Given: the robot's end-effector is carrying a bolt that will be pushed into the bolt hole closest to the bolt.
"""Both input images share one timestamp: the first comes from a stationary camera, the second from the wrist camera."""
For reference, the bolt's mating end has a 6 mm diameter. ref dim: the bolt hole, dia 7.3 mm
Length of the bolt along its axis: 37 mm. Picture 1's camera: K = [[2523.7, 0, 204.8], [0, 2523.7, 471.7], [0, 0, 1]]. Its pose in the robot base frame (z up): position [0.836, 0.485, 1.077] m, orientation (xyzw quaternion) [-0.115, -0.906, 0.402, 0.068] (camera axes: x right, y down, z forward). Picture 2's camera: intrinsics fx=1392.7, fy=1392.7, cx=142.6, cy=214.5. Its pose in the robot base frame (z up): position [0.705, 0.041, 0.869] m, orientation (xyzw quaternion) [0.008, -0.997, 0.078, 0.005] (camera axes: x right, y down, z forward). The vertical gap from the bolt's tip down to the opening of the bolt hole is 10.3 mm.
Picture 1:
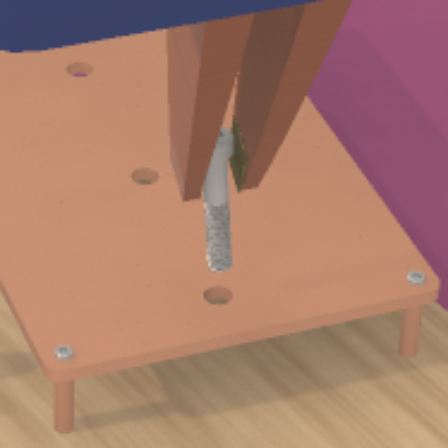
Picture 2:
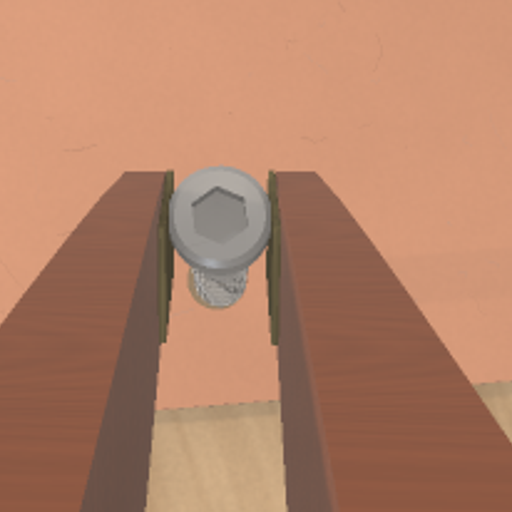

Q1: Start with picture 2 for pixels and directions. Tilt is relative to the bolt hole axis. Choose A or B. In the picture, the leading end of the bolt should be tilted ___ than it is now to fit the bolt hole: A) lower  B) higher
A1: B
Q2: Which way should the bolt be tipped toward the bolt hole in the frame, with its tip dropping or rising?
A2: rising
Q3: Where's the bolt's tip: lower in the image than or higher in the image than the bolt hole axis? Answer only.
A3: lower
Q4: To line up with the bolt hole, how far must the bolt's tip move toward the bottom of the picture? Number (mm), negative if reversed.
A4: -1.3
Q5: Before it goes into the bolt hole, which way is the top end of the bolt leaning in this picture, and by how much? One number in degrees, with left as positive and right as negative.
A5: 4°
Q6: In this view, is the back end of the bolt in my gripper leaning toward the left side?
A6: Yes
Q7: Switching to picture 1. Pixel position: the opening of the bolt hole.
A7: (218, 295)
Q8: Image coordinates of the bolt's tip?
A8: (220, 265)
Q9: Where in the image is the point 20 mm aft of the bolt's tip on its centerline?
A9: (216, 195)
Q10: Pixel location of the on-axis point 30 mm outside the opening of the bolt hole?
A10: (222, 194)
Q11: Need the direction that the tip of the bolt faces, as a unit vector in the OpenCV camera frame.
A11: [0.05, 0.76, 0.64]
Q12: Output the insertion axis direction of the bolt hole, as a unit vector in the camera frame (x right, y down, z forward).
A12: [-0.03, 0.74, 0.67]
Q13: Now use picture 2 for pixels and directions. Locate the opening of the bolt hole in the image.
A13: (217, 279)
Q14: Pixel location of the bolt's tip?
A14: (220, 281)
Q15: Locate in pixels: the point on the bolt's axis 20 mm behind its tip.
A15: (220, 249)
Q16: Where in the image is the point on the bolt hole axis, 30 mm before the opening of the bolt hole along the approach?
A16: (236, 246)
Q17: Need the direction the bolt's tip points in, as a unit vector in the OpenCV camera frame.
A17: [0.06, 0.21, 0.98]
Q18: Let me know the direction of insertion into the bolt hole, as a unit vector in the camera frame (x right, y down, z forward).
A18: [-0.01, 0.16, 0.99]
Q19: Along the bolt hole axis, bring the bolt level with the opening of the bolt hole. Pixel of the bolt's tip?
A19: (214, 290)
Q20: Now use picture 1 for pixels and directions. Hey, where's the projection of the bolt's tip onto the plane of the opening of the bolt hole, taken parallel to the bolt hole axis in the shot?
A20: (218, 299)
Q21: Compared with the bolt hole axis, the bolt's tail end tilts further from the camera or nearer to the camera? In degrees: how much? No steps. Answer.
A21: 2 degrees further
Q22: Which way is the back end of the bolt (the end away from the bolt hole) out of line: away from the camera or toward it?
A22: Away from the camera
